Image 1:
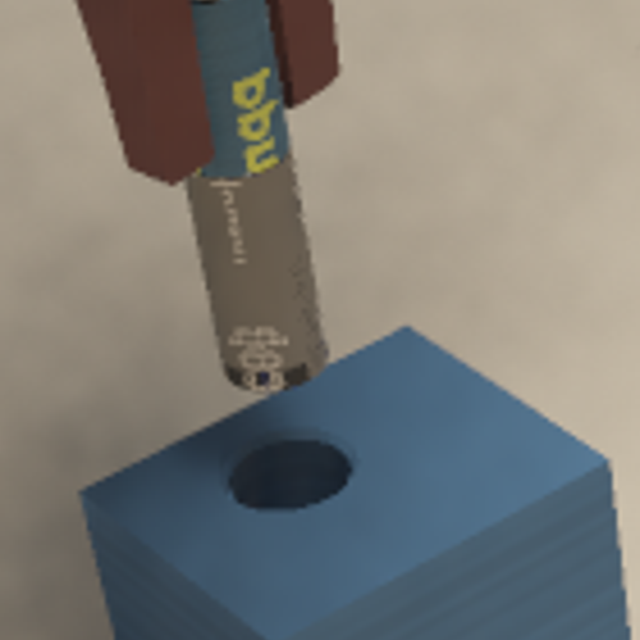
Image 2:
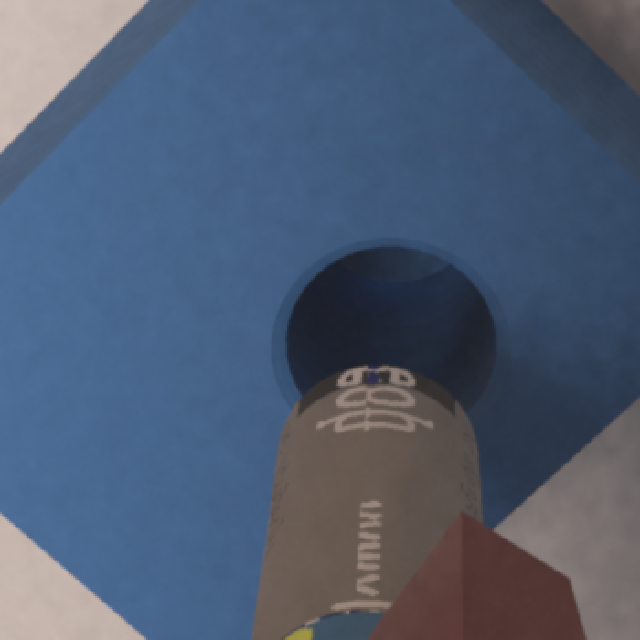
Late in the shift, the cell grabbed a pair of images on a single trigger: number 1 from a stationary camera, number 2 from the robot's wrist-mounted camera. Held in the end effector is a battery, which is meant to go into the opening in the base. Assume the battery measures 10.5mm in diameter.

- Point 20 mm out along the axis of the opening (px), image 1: (258, 308)
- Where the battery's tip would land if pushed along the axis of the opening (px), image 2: (381, 359)
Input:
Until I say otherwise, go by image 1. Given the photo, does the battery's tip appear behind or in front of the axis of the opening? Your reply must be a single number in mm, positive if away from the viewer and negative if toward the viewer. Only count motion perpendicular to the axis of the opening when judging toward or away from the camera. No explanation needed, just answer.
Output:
0.3
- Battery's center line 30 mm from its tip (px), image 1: (226, 105)
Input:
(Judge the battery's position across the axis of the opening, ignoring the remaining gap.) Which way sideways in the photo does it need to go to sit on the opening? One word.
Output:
left
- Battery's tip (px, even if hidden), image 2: (378, 454)
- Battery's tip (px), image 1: (276, 364)
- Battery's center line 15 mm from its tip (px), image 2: (373, 598)
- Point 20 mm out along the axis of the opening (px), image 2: (386, 509)
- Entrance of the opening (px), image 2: (390, 351)
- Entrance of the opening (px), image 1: (289, 469)
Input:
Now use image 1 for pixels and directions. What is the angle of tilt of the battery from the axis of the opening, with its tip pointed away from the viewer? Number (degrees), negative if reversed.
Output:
0
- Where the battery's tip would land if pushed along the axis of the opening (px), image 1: (295, 466)
